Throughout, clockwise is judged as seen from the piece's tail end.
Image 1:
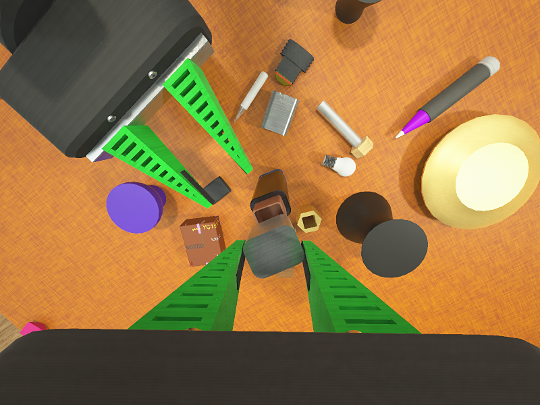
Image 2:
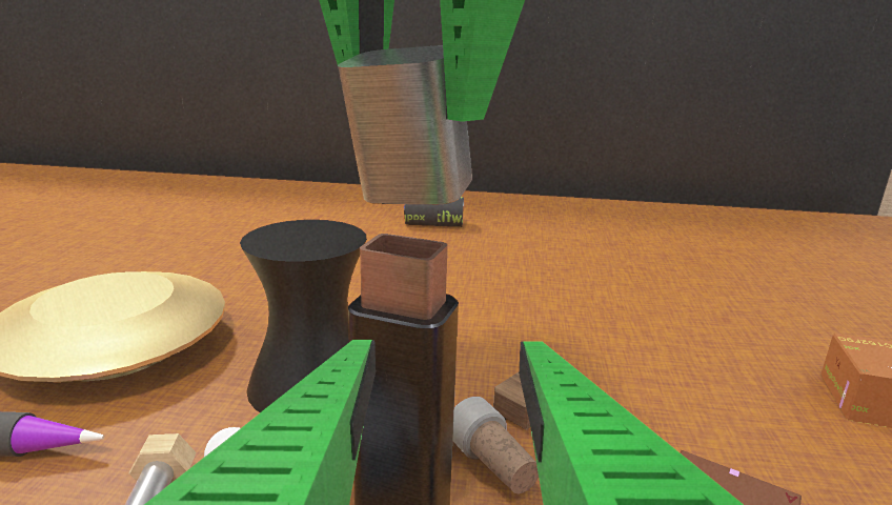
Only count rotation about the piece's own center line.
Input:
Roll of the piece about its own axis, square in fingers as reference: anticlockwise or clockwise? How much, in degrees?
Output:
Anticlockwise, 24°

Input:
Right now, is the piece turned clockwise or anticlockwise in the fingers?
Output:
Anticlockwise
